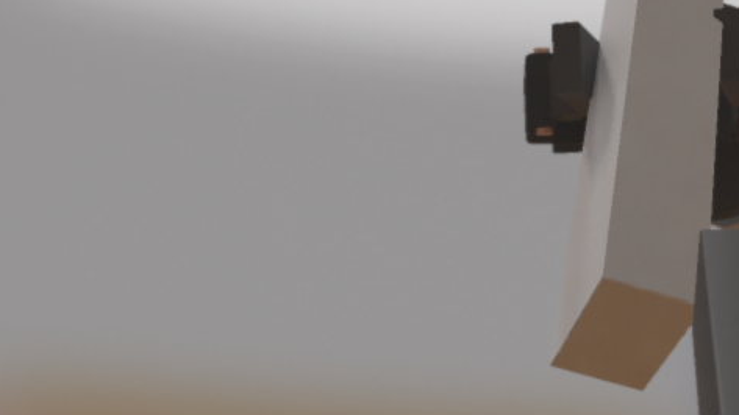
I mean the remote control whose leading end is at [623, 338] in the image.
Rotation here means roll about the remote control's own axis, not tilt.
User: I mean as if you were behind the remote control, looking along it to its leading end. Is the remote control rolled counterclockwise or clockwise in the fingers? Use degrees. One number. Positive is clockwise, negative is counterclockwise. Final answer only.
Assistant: -29
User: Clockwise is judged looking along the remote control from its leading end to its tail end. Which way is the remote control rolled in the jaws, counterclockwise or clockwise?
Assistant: Clockwise
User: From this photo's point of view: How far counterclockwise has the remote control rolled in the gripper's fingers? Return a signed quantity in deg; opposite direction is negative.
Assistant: -29
